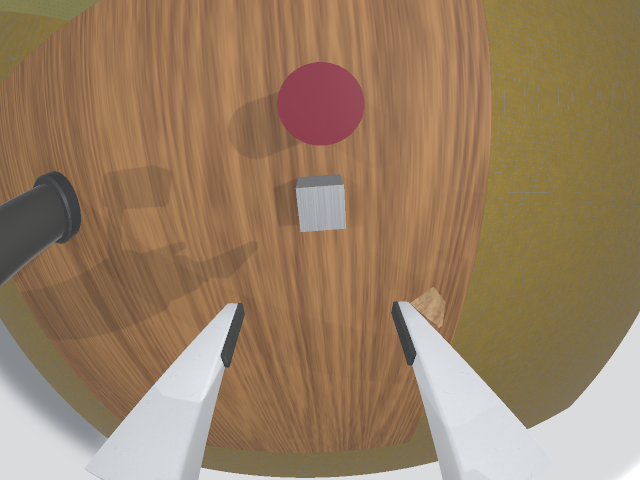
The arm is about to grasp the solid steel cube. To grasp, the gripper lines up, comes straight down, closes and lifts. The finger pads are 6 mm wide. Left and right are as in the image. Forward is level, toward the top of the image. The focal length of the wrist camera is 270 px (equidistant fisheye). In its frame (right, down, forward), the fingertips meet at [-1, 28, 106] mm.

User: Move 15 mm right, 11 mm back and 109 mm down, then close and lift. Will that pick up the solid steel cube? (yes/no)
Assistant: no

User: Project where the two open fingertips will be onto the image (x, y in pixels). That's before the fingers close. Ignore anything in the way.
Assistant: [296, 226] and [374, 225]

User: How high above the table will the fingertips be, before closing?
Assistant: 32 mm

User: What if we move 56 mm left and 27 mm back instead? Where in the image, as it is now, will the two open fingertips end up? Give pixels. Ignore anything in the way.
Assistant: [153, 339] and [263, 350]

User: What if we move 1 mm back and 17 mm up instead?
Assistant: [235, 340] and [401, 338]
